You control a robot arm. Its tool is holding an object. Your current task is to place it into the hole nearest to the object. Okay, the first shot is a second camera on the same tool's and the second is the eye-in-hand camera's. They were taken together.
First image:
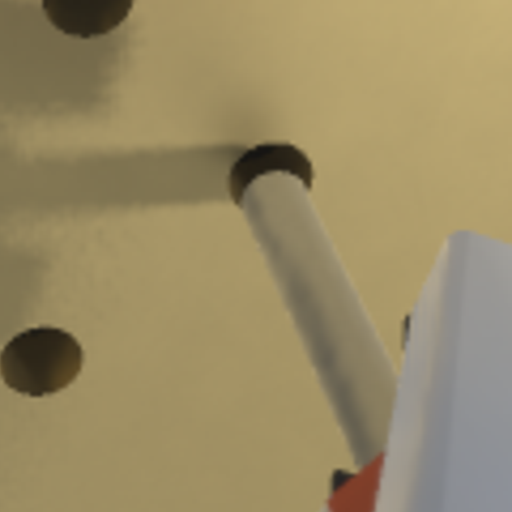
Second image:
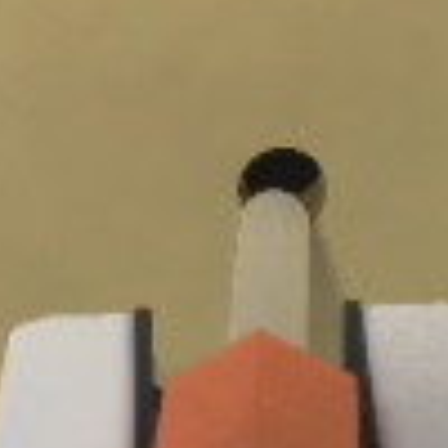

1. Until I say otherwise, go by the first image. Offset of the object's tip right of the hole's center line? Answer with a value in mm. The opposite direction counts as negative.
-0.3
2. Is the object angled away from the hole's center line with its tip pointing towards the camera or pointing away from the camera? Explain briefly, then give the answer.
Tip at (274, 201)
20 mm back along its center line: (356, 375)
If it were straight, that would be at (350, 386)
The difference has a component of 8.2 px towards the camera
At about 13.7 px/mm, that's 8.2 / 13.7 = 0.6 mm
Its tail end leans asin(0.6 / 20) = 2° that way, so its tip points away from the camera
=> Away
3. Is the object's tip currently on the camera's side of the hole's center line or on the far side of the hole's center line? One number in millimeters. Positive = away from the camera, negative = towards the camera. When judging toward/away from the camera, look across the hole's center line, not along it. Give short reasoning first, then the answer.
The first image: tip at (274, 201), hole at (270, 179)
The second image: tip at (274, 224), hole at (282, 190)
Let g be the gap along the axis, d the offset away from the first image's camera, and s the offset to the right in the first image
s ≈ -0.3 mm
In the first image it looks 1.4 mm out along the axis: 0.56 g + 0.83 d = 1.4
In the second image it looks 2.0 mm out along the axis: 0.3 g - 0.56 d - 0.78 s = 2.0
Solving: g = 4.0 mm, d = -1.0 mm
=> -1.0
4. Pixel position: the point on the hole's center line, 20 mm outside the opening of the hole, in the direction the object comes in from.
(344, 357)
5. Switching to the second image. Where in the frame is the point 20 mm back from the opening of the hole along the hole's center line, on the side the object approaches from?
(291, 297)
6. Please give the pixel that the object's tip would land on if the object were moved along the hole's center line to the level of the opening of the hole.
(273, 204)
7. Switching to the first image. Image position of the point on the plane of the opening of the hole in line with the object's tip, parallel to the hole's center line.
(260, 168)
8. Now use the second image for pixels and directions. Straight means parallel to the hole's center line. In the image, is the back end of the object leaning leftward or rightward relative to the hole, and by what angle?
Leftward, 2°
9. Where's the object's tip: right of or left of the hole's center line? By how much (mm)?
0.7 mm left
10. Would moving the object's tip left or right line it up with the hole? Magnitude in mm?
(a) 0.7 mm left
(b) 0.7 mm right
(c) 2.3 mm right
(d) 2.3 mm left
b
